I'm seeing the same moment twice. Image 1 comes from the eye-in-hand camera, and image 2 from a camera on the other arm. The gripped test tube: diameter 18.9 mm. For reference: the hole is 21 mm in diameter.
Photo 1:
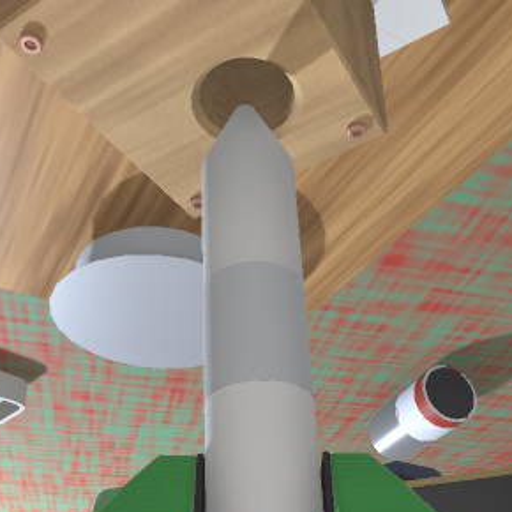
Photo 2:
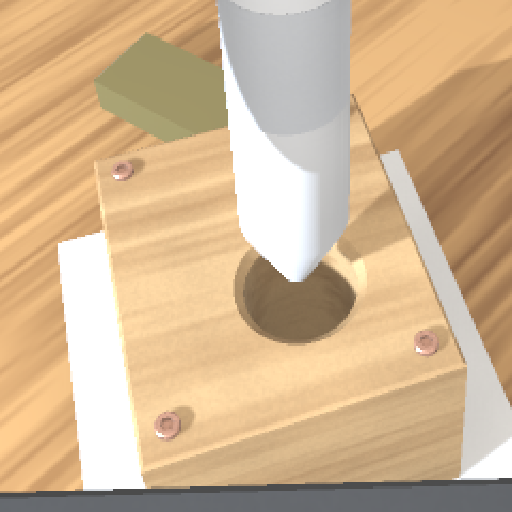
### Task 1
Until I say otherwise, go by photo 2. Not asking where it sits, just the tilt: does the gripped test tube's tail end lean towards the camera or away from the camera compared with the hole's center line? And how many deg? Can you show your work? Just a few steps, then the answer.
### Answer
If it were straight, the gripped test tube would be seen about 33° from end-on
It's seen about 34° from end-on
Its tail end leans 34 - 33 = 1° away from the camera, so its leading end points towards the camera
So: away, 1°

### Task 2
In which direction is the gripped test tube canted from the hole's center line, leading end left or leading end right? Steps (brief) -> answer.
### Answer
Leading end at (296, 270)
50 mm back along its center line: (287, 76)
If it were straight, that would be at (273, 83)
The difference has a component of 14.5 px right
At about 6.65 px/mm, that's 14.5 / 6.65 = 2.2 mm
Its tail end leans asin(2.2 / 50) = 3° that way, so its leading end points left
So: left
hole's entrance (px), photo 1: (247, 104)
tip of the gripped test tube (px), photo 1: (244, 113)
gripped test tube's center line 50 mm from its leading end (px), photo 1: (254, 304)
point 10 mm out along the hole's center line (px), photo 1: (247, 139)
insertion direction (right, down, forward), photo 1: [-0.03, -0.92, 0.40]
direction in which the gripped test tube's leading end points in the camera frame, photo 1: [-0.06, -0.90, 0.43]
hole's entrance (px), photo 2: (300, 281)
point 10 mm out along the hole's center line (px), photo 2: (296, 250)
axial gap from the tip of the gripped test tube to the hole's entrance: 3.0 mm
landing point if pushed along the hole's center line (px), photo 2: (298, 279)
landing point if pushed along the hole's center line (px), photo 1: (244, 103)
